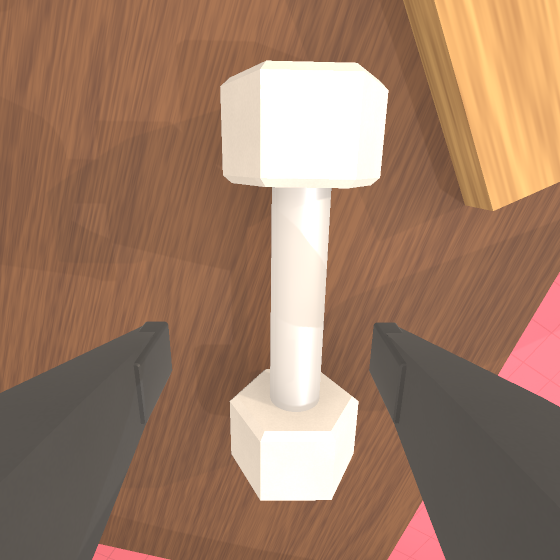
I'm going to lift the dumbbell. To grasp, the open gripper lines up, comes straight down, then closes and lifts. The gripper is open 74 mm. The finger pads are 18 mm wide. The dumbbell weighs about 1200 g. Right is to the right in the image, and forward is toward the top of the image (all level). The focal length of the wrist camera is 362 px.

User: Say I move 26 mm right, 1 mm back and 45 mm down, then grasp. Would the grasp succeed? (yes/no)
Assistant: yes

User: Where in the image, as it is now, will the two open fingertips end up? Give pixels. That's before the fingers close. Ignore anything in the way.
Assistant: (249, 304) and (399, 305)

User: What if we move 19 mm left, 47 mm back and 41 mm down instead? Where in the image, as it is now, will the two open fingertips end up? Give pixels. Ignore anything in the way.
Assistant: (162, 392) and (306, 392)

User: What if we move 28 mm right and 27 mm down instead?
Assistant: (250, 317) and (417, 317)

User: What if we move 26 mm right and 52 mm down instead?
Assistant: (250, 297) and (396, 298)

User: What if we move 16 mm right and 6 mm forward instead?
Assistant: (212, 331) and (414, 332)

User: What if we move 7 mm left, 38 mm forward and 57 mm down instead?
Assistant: (179, 221) and (331, 223)

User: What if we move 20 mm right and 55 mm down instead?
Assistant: (239, 295) and (382, 296)
